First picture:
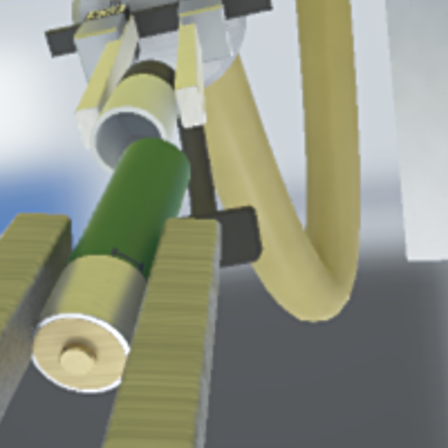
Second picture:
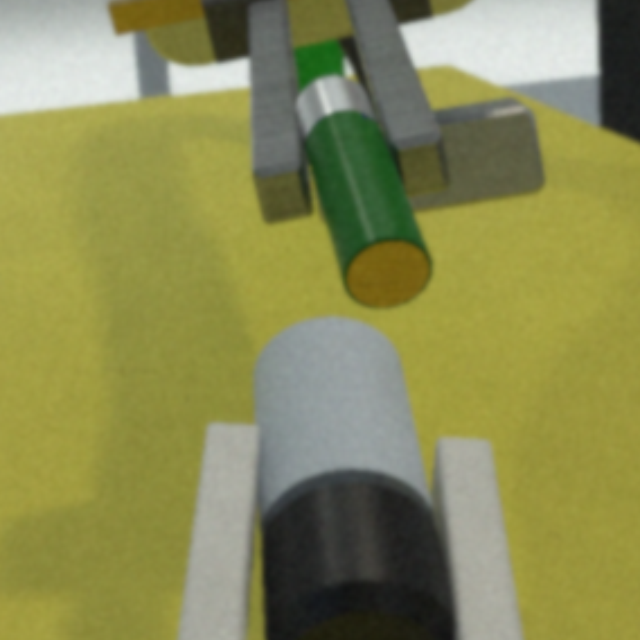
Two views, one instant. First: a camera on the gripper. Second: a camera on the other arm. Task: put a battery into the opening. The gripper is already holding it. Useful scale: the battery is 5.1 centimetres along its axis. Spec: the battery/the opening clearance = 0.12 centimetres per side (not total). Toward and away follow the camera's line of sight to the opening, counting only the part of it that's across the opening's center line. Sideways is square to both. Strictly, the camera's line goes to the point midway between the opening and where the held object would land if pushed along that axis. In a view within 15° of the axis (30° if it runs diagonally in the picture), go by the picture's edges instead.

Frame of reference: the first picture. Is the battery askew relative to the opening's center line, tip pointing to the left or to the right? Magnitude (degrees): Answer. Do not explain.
right, 2°

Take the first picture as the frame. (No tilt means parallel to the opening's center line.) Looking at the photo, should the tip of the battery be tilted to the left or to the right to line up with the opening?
To the left.

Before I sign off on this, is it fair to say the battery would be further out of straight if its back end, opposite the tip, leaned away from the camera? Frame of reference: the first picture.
Yes

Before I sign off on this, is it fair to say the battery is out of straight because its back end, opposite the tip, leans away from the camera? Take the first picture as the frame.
Yes

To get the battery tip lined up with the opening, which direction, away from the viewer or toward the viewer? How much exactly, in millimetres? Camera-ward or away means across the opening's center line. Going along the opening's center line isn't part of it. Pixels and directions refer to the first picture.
away, 10.9 mm

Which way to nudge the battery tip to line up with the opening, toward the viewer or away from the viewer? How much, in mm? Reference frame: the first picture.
away, 10.9 mm
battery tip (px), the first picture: (155, 168)
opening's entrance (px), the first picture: (129, 143)
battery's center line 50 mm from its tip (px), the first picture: (79, 355)
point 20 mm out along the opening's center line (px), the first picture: (113, 180)
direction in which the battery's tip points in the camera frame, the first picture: [0.09, -0.43, 0.90]
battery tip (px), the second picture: (388, 275)
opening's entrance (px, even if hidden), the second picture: (327, 377)
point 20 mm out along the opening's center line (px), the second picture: (315, 284)
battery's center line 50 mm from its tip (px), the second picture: (331, 107)
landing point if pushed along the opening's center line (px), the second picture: (418, 407)
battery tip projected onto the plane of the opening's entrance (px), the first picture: (172, 115)

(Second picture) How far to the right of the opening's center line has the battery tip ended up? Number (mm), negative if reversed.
10.9

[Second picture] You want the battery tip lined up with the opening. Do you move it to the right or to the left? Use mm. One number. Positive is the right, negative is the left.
-10.9
